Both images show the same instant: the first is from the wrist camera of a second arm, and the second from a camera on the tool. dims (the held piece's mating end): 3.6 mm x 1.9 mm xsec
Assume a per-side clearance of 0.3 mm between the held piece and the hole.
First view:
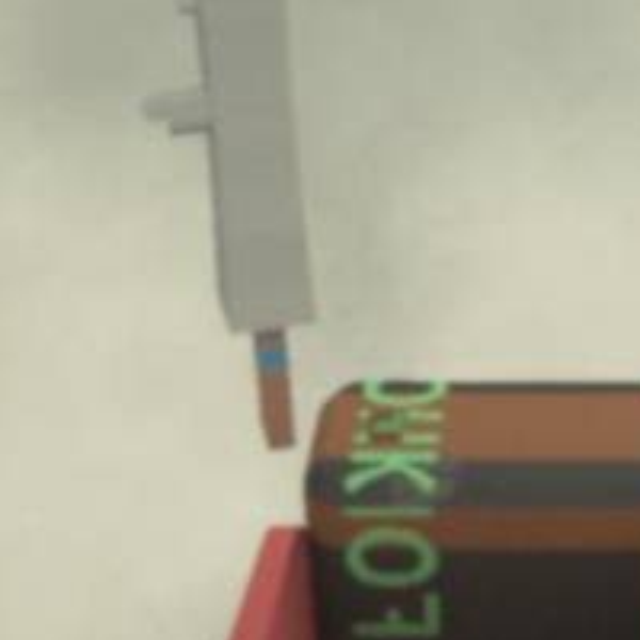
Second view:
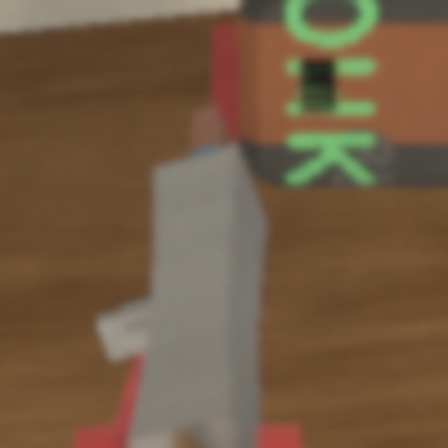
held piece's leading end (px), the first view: (278, 437)
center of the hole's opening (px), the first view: (386, 425)
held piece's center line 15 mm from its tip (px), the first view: (260, 240)
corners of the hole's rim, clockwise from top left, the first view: (372, 410), (405, 410), (400, 440), (366, 440)
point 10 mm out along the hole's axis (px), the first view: (379, 299)
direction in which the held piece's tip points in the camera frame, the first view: [0.00, 0.88, 0.48]
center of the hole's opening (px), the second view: (317, 85)
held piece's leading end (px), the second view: (213, 130)
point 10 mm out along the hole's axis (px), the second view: (320, 149)
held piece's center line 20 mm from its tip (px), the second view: (207, 270)
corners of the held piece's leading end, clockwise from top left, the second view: (191, 111), (218, 103), (235, 148), (208, 156)
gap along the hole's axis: 0.8 mm
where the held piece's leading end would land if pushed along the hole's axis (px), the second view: (213, 125)
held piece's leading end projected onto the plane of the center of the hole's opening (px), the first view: (279, 446)
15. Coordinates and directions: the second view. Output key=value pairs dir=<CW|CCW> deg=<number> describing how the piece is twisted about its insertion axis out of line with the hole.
dir=CCW deg=17.9
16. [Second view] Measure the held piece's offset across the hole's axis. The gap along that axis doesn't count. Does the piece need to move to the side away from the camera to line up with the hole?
No
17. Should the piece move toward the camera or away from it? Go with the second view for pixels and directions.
toward
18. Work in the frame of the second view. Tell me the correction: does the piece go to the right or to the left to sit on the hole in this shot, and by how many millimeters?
To the right, 7.2 millimeters
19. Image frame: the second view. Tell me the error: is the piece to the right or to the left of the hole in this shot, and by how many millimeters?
To the left, 7.2 millimeters
